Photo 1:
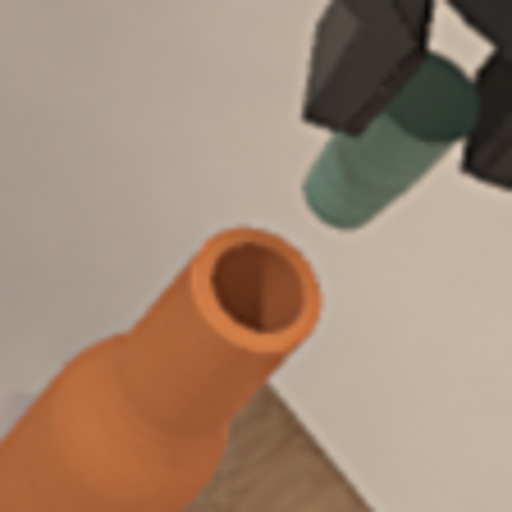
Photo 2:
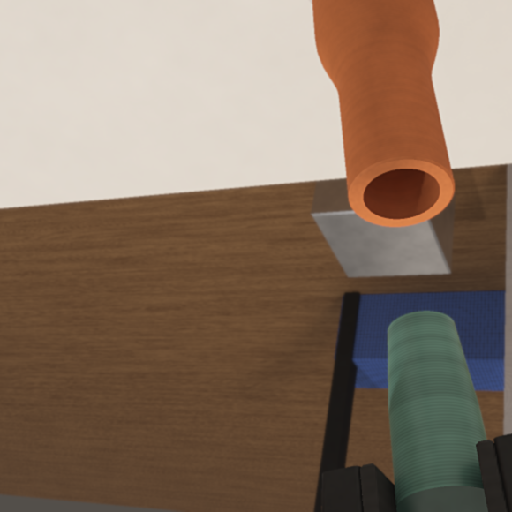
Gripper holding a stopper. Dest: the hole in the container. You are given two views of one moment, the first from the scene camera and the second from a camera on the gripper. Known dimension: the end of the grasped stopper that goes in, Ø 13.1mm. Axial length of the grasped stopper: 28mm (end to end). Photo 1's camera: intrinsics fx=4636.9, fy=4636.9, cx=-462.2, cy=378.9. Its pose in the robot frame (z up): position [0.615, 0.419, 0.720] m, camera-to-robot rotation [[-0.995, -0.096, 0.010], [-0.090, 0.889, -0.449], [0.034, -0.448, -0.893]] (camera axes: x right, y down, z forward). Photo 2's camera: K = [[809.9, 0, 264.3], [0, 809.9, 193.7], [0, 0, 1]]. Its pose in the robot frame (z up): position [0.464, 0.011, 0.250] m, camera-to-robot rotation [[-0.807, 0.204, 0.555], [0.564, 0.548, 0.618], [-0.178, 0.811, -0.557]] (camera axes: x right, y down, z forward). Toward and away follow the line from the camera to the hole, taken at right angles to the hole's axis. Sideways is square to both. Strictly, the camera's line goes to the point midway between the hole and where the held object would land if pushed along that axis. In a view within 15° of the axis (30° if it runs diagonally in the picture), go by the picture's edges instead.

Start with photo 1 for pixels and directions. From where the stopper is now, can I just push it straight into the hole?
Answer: Yes. It's lined up and straight, so push it straight in.
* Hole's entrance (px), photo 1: (258, 287)
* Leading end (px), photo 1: (339, 195)
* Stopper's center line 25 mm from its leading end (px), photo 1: (419, 105)
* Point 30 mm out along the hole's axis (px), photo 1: (347, 188)
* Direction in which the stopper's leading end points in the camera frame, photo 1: [-0.25, 0.42, 0.87]
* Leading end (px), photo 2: (421, 329)
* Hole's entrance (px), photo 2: (401, 194)
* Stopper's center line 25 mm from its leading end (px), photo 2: (445, 486)
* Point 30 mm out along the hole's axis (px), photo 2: (423, 339)
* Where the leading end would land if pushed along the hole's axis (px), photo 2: (400, 195)
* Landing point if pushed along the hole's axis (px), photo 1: (256, 288)
